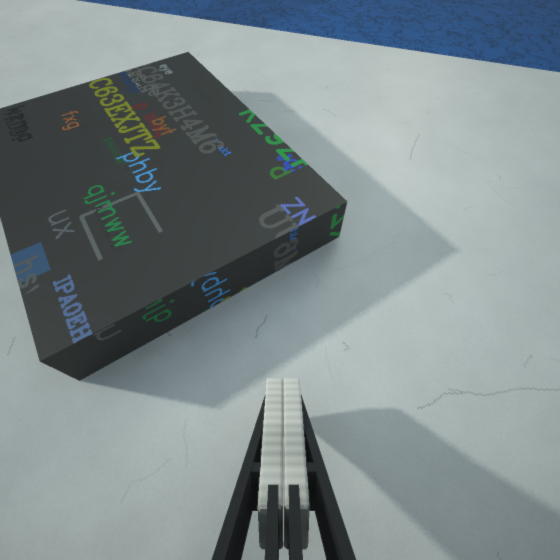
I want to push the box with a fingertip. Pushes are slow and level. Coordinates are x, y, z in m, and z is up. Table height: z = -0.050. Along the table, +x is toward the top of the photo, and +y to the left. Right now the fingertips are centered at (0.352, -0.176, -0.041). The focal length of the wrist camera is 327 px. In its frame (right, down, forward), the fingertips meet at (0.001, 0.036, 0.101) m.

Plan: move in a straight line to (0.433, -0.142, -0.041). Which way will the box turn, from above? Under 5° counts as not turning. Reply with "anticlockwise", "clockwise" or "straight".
anticlockwise

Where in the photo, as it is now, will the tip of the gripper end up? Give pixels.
(204, 204)

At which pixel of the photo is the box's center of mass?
(147, 174)
